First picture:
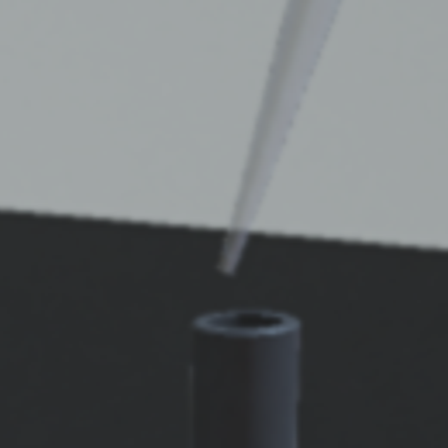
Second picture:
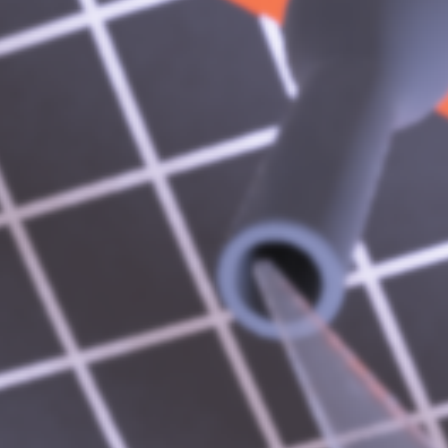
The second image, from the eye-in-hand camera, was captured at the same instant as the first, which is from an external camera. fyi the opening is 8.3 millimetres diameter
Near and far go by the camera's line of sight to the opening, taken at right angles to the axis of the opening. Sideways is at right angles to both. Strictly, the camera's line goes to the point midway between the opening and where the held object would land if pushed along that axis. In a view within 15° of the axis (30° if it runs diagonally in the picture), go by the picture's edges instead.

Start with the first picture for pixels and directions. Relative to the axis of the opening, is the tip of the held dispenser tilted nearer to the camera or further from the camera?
nearer
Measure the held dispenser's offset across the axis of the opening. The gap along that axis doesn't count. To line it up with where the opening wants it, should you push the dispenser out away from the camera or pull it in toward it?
Pull in
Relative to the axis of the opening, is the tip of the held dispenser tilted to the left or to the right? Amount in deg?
left, 16°
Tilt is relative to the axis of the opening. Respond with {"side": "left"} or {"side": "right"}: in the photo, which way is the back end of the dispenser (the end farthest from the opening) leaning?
{"side": "right"}
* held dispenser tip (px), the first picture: (225, 272)
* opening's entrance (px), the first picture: (245, 321)
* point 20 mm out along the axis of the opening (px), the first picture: (250, 143)
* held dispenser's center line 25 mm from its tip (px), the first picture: (295, 56)
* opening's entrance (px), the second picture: (278, 281)
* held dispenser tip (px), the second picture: (263, 269)
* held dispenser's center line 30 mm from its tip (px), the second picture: (354, 411)
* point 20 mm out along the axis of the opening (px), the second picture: (241, 382)
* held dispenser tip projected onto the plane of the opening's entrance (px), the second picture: (272, 245)
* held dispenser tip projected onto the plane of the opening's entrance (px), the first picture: (223, 317)
